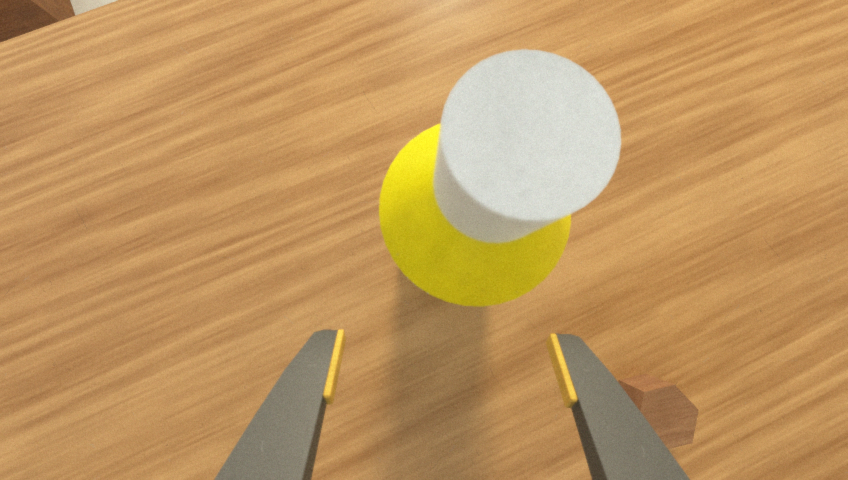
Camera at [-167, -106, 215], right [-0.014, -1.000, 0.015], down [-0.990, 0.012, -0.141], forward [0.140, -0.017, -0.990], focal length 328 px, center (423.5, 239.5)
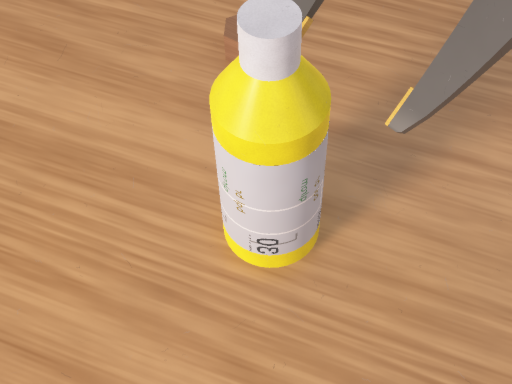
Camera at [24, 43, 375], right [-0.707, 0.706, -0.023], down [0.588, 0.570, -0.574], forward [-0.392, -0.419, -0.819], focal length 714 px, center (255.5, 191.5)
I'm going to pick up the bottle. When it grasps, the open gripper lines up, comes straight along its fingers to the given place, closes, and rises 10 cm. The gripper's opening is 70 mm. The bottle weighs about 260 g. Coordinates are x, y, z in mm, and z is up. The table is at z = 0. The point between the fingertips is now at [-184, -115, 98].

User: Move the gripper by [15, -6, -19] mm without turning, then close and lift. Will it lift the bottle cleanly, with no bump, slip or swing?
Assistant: No
